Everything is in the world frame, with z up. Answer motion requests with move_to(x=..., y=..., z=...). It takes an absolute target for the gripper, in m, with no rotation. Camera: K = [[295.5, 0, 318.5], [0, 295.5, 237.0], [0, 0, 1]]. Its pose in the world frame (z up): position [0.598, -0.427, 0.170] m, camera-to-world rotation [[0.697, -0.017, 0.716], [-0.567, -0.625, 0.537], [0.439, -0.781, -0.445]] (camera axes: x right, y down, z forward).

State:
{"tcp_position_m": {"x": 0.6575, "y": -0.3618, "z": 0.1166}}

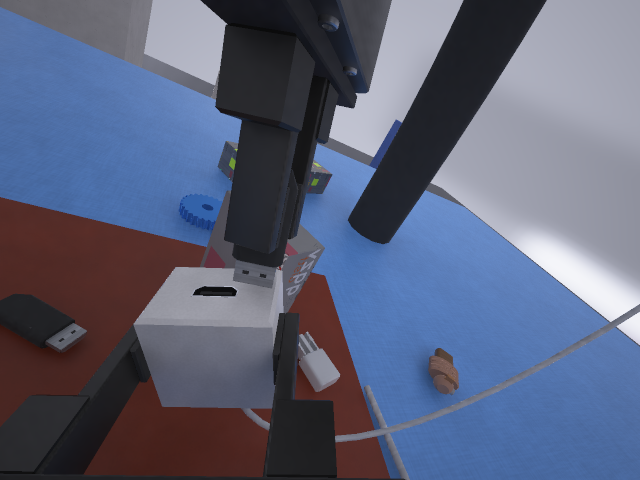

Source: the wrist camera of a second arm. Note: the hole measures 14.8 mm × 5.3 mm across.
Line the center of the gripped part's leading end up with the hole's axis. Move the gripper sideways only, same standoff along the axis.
move_to(x=0.6466, y=-0.3564, z=0.1115)
